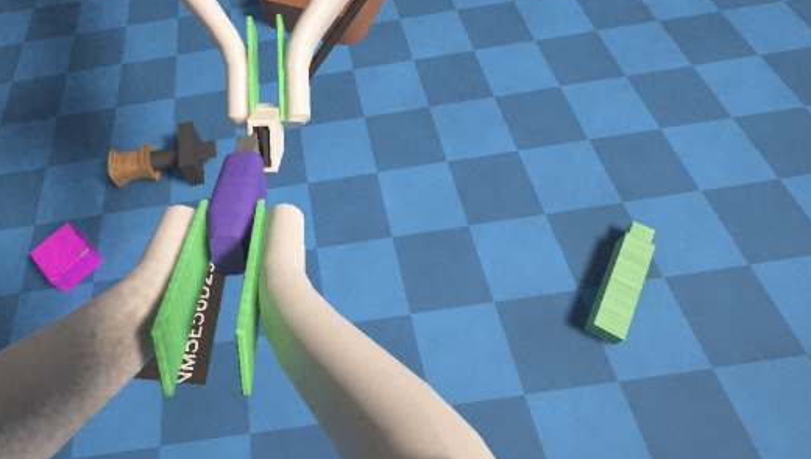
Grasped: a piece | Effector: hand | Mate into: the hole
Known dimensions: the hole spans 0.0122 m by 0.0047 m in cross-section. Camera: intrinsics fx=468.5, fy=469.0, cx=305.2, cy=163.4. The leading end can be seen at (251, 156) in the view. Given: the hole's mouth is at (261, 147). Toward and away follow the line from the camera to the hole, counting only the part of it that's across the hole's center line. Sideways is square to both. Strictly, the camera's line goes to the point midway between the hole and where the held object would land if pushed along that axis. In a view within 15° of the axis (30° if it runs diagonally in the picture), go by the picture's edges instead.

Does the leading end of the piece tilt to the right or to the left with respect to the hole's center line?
left
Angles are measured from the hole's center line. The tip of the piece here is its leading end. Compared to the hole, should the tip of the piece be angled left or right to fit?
Right.
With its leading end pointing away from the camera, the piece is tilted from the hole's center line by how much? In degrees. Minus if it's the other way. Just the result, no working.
-5
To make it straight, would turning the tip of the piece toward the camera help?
No
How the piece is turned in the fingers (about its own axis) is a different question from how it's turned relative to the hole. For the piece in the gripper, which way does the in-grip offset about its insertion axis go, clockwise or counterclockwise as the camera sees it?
counterclockwise
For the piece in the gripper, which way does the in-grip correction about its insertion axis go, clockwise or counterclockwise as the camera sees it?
clockwise
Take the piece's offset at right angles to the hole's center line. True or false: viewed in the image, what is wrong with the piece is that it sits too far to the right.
False
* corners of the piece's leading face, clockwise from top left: (239, 135), (257, 133), (262, 176), (245, 177)
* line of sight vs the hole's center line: 19°
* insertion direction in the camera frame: [0.05, -0.33, 0.94]
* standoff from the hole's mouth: 10 mm
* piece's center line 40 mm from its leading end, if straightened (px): (215, 227)
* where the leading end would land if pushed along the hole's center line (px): (257, 144)
